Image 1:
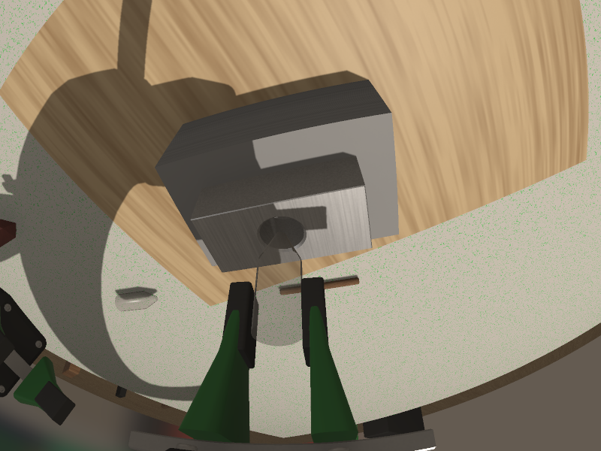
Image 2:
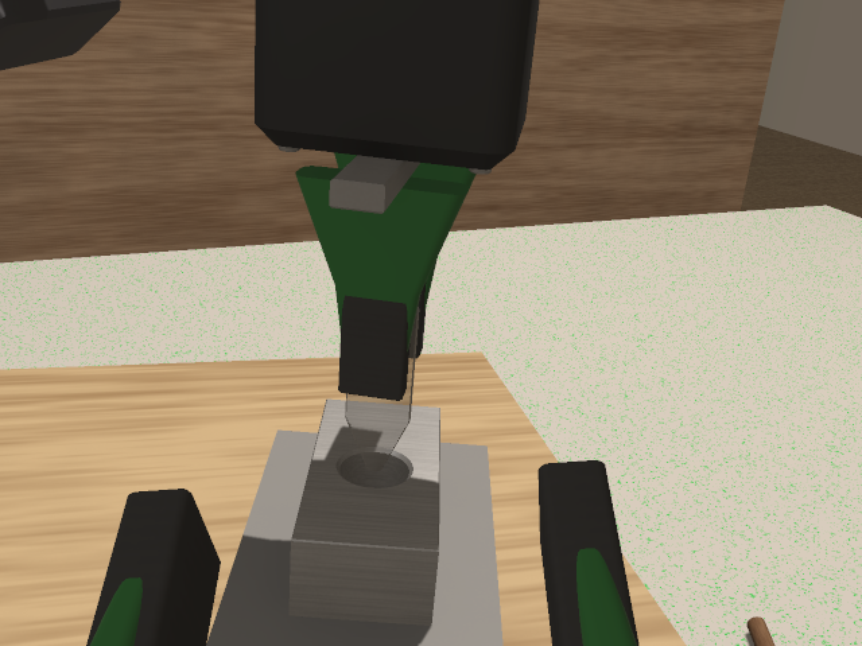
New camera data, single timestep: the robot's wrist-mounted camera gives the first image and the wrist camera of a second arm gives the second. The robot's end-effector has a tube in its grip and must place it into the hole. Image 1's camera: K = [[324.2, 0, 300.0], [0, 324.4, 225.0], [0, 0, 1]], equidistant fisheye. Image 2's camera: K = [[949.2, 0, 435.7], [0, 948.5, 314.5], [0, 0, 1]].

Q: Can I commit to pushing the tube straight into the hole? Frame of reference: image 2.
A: Yes. It's lined up and straight, so push it straight in.
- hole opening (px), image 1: (281,235)
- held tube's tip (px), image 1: (280,235)
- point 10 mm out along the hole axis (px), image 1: (281,252)
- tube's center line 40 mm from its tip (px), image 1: (278,314)
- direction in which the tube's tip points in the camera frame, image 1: [-0.02, -0.67, 0.74]
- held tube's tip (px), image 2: (374,467)
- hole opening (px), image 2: (374,466)
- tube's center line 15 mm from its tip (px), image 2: (377,419)
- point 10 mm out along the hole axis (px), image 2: (376,435)
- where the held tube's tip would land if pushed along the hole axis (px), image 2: (374,467)
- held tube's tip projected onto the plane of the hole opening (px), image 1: (280,235)
